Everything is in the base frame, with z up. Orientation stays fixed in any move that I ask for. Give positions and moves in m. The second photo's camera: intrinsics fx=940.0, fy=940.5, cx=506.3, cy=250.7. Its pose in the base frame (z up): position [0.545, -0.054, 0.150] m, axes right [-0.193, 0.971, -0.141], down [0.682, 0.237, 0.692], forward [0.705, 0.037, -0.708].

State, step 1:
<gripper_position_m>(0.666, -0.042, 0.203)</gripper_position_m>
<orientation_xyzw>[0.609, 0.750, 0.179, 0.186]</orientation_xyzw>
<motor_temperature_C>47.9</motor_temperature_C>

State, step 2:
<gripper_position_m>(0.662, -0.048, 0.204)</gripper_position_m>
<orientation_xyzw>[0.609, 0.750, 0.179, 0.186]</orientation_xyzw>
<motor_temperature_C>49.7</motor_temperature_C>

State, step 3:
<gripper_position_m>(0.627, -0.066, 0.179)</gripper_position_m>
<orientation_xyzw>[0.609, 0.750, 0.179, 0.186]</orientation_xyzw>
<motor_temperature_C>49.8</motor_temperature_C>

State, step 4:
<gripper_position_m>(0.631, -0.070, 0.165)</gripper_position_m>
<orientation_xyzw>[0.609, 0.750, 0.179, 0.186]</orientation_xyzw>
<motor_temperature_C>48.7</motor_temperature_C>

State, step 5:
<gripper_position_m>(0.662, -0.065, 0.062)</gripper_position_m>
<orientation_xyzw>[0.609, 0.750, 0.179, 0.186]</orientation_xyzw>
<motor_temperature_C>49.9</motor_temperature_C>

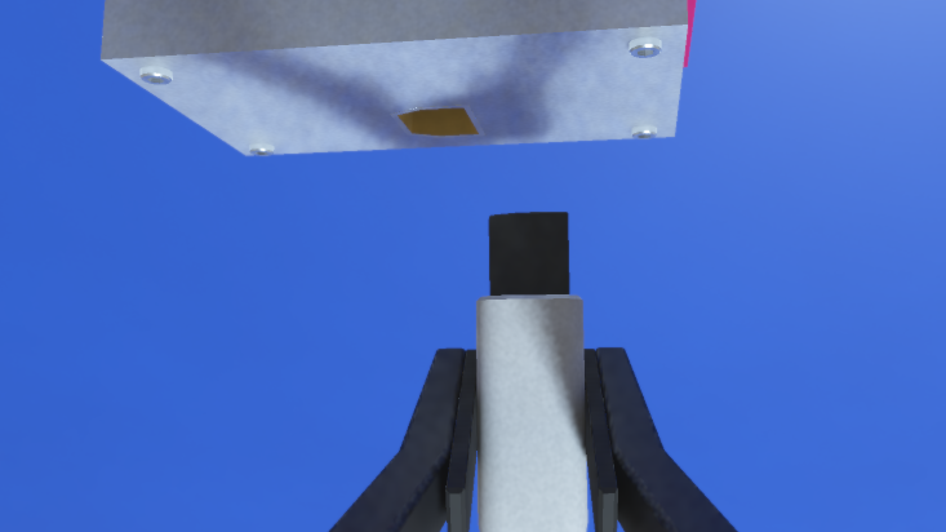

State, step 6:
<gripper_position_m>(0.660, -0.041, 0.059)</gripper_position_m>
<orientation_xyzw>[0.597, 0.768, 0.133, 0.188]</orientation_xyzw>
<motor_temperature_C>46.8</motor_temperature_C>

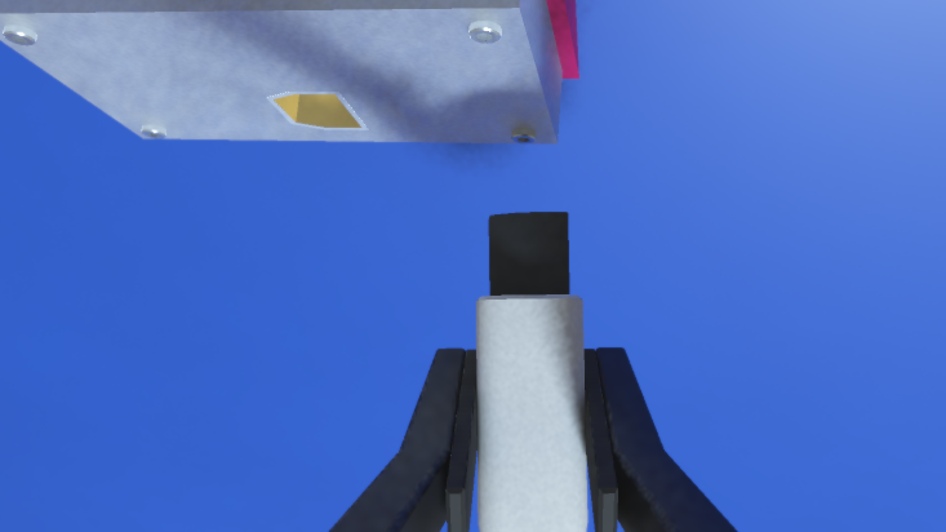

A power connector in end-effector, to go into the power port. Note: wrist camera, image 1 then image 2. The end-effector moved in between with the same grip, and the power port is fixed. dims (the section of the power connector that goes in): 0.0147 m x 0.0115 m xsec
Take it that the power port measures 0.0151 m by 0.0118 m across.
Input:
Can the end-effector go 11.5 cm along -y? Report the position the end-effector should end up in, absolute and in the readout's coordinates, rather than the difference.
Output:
(0.660, -0.156, 0.059)
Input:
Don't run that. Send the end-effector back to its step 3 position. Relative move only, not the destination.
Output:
(-0.033, -0.025, 0.120)
